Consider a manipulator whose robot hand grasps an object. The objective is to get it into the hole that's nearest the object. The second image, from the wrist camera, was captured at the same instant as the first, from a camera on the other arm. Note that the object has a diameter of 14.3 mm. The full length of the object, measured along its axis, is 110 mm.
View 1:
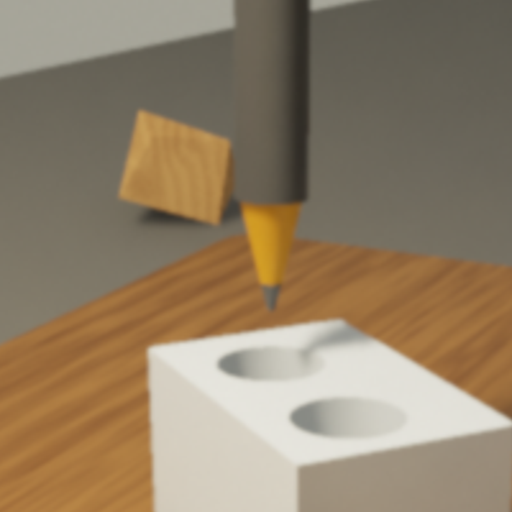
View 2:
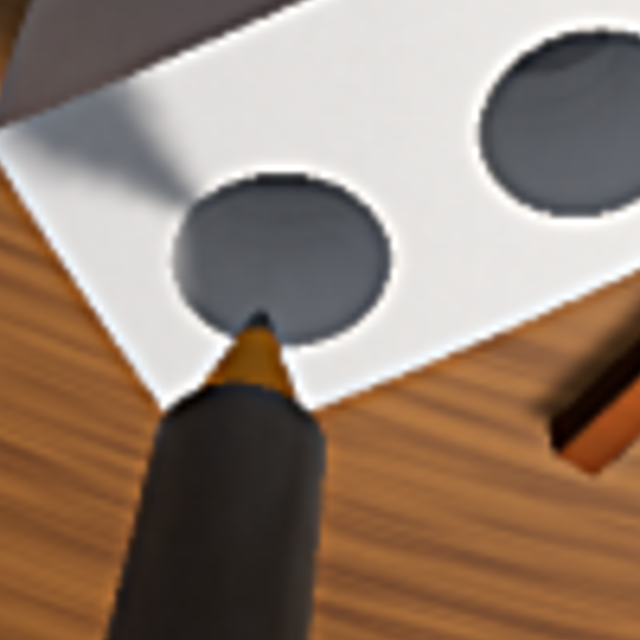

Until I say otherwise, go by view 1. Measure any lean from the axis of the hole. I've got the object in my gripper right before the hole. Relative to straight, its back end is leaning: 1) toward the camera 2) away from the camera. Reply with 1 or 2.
2
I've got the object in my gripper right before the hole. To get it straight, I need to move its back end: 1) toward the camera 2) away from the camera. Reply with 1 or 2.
1
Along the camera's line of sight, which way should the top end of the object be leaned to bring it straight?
Toward the camera
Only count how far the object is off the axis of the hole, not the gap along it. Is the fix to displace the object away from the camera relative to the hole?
No
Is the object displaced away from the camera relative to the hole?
Yes
